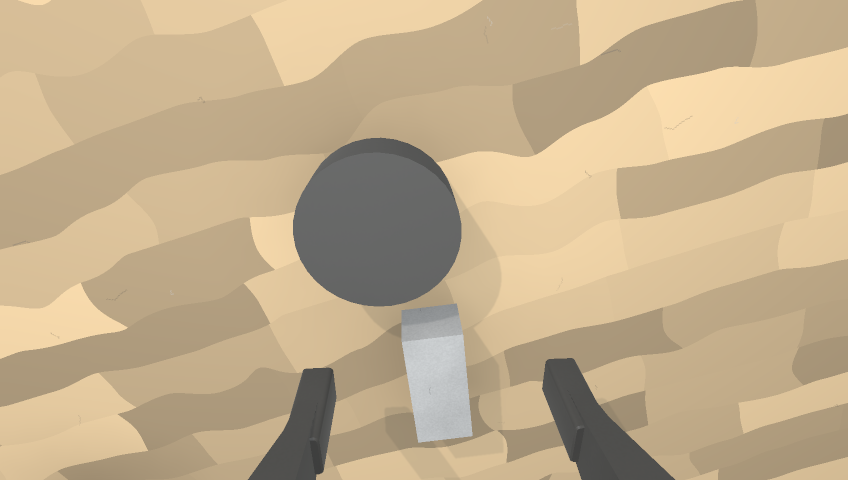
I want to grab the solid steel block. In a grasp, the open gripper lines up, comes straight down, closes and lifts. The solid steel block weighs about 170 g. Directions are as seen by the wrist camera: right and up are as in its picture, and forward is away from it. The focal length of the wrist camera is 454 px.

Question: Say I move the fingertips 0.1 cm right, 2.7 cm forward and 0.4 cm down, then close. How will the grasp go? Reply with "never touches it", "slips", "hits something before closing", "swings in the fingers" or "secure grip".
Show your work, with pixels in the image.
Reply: Open fingertips: (351, 372) and (529, 365)
Their height above the table: 0.7 cm
Way in: clear.
The fingers overlap it by 1.3 cm from their tips.
Width at the pads: 2.2 cm
Once gripped, the pads press on it head-on.
Weight: about 170 g
Center of mass: (437, 373), 0.1 cm horizontally from the middle of where it's gripped
The pads can hold that.
Answer: secure grip

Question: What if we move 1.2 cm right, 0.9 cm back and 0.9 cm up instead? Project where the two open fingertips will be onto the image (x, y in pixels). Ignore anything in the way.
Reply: (365, 362) and (585, 354)

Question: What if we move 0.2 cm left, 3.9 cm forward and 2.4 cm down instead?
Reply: (349, 410) and (515, 403)

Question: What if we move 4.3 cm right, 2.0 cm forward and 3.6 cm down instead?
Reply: (457, 459) and (640, 450)

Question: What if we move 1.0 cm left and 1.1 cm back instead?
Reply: (296, 394) and (520, 384)

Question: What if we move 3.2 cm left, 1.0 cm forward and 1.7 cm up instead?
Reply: (253, 327) and (450, 320)

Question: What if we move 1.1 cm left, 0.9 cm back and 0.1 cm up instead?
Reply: (295, 390) and (517, 381)
